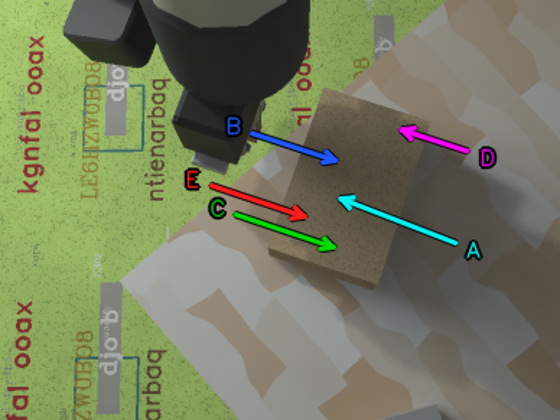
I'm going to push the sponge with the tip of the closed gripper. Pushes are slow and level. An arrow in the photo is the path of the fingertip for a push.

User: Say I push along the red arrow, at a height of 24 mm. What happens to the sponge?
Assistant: It slides, and turns counterclockwise by about 10° (seen from above).

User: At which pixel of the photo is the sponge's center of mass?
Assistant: (348, 189)

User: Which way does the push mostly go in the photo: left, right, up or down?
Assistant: right

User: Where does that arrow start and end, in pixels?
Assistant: From (211, 185) to (304, 216)
